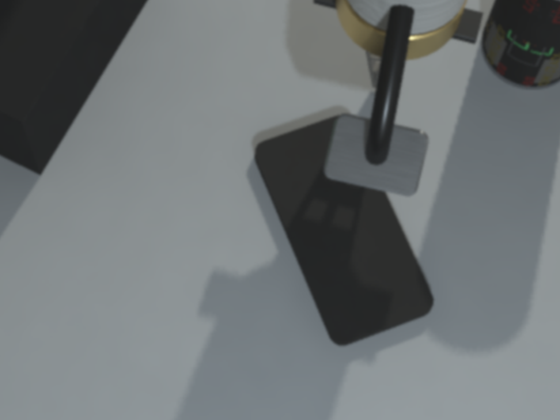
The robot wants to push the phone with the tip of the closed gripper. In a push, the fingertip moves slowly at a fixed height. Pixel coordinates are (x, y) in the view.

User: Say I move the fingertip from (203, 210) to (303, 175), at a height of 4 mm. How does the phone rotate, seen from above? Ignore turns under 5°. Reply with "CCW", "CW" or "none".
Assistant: CW

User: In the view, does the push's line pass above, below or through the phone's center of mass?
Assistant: Above it

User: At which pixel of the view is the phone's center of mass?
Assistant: (341, 226)
